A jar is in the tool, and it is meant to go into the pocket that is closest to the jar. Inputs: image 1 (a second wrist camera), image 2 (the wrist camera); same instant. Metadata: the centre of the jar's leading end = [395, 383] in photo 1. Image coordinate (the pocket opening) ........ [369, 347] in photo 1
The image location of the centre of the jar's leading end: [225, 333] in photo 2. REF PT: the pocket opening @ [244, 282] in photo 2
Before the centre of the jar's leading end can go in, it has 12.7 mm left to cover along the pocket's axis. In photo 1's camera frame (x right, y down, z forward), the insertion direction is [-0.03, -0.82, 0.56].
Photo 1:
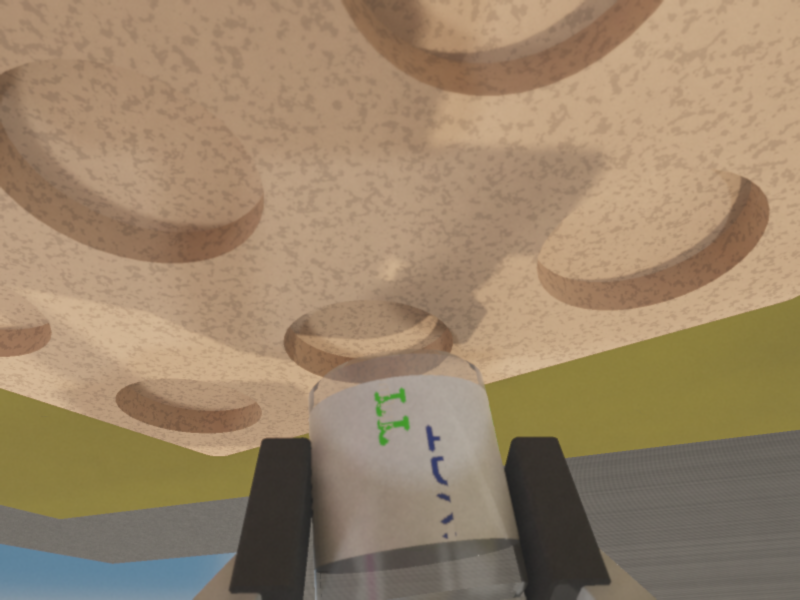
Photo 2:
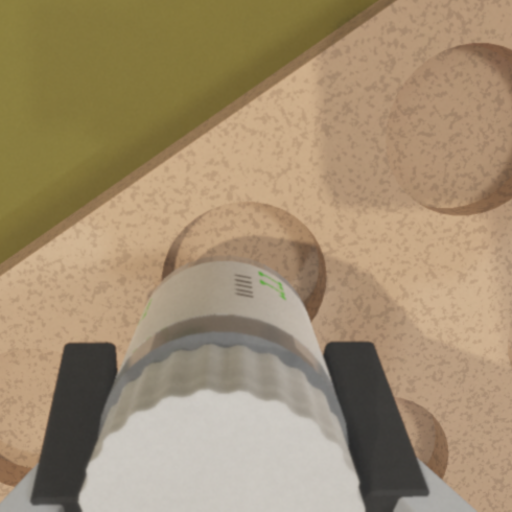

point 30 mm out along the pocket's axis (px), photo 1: [367, 475]
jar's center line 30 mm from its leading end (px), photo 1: [414, 534]
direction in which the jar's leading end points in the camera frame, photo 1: [-0.12, -0.85, 0.52]
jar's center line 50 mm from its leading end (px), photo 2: [220, 496]
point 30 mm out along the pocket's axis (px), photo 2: [264, 342]
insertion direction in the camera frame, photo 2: [-0.06, -0.23, 0.97]
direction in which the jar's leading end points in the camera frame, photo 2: [0.04, -0.18, 0.98]
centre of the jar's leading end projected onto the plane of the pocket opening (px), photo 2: [220, 309]
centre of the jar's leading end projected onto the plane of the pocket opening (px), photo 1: [394, 332]

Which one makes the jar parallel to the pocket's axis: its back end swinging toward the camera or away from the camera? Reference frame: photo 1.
toward

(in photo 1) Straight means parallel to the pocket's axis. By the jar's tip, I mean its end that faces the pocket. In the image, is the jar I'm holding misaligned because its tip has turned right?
No

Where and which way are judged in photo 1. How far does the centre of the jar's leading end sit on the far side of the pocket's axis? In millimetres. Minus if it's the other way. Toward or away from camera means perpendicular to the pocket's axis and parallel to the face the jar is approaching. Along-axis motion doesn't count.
-6.7

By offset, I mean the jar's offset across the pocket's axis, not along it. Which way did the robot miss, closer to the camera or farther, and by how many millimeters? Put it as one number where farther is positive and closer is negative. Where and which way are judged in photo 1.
-6.7 mm

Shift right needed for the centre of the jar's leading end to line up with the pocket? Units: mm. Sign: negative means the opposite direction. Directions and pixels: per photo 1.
-5.9

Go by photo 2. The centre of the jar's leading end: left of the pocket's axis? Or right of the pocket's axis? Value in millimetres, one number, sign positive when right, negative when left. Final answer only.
-7.3

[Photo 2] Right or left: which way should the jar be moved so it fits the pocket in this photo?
right
